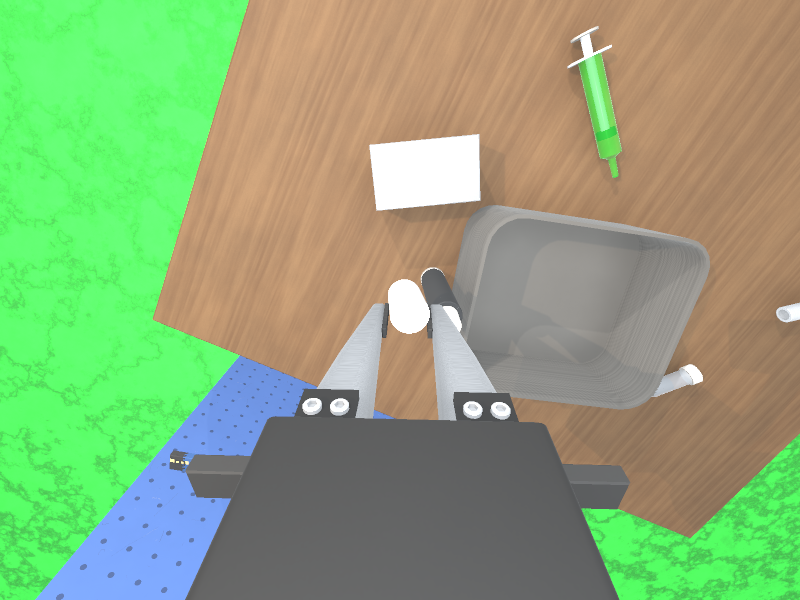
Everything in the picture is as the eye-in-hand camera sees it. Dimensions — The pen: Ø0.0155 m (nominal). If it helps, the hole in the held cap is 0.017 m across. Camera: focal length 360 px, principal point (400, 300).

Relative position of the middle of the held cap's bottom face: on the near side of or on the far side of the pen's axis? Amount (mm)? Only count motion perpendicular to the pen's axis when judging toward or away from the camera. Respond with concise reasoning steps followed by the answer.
Leading end at (404, 295), pen at (453, 333)
Gap along the axis ≈ 1.1 mm
Pushed straight on, it lands at (404, 294)
Its miss has a component of 49.6 px to the near side
Scale that way ≈ 1.56 px/mm
Offset = 49.6 / 1.56 = 31.8 mm
Answer: 31.8 mm to the near side
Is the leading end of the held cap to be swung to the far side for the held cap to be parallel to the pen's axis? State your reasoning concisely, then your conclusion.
If it were straight, the held cap would be seen about 19° from end-on
It's seen about 14° from end-on
Its back end leans 19 - 14 = 5° to the near side, so its leading end points to the far side
Answer: no
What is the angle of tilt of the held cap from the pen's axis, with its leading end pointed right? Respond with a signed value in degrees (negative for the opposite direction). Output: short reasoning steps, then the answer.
Leading end at (404, 295)
30 mm back along its center line: (408, 309)
If it were straight, that would be at (406, 314)
The difference has a component of 3.6 px right
At about 2.0 px/mm, that's 3.6 / 2.0 = 1.8 mm
Its back end leans asin(1.8 / 30) = 3° that way, so its leading end points left
Answer: -3
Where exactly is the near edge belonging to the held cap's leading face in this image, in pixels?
(399, 279)
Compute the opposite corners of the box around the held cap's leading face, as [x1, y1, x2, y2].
[387, 279, 420, 311]
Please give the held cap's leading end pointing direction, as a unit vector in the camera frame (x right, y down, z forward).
[-0.06, -0.25, 0.97]
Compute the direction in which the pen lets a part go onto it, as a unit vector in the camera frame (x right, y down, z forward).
[-0.02, -0.33, 0.94]
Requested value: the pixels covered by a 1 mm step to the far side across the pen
1.5
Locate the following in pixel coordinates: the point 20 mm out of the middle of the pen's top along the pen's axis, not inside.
(459, 348)
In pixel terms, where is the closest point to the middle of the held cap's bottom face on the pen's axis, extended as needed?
(453, 334)
